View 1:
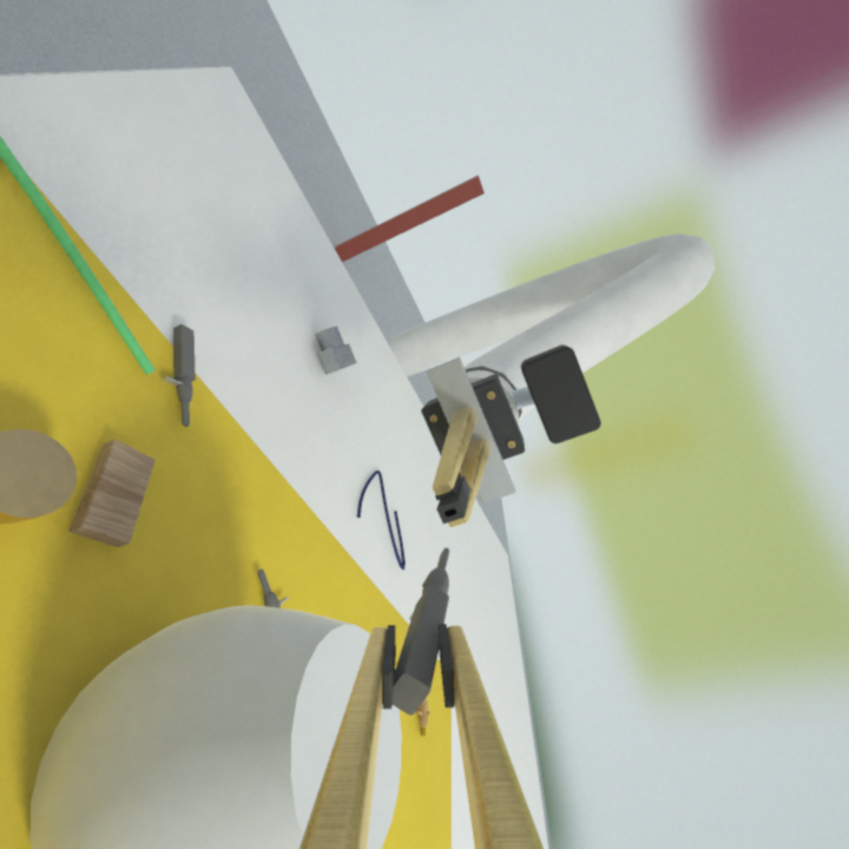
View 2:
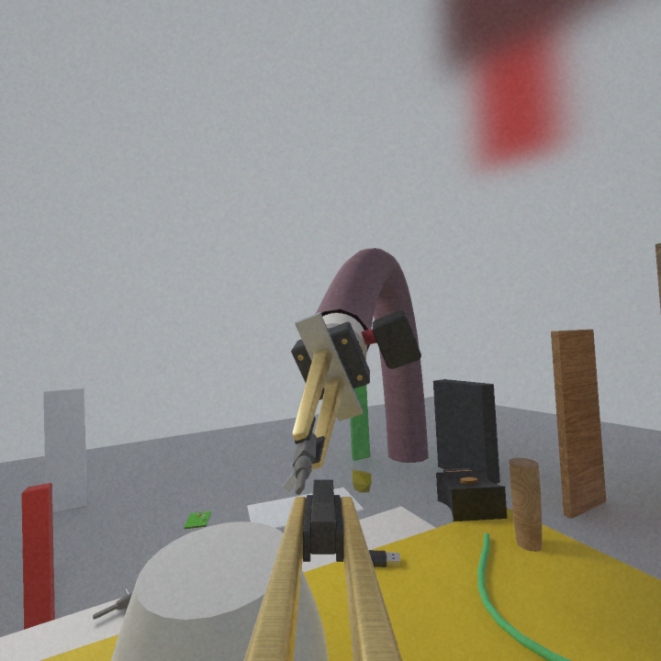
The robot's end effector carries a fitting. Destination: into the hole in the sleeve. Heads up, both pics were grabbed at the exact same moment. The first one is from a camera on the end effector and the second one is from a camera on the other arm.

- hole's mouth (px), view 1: (450, 512)
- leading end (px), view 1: (445, 551)
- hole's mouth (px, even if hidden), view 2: (323, 492)
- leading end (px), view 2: (299, 490)
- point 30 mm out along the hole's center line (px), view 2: (323, 460)
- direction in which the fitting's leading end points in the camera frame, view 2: [0.00, 0.00, -1.00]
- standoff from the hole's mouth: 11 mm
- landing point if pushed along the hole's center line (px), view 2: (297, 504)
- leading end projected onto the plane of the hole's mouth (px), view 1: (449, 537)
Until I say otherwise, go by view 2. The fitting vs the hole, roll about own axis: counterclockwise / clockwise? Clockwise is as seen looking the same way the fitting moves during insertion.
counterclockwise
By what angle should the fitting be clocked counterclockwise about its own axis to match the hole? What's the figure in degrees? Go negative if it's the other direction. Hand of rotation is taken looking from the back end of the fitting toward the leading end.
-36.9
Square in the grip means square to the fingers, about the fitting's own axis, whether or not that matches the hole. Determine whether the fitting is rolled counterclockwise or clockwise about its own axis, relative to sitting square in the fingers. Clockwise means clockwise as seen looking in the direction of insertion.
clockwise
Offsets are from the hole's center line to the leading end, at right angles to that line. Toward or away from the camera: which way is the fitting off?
Away from the camera
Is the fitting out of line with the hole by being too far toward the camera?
No
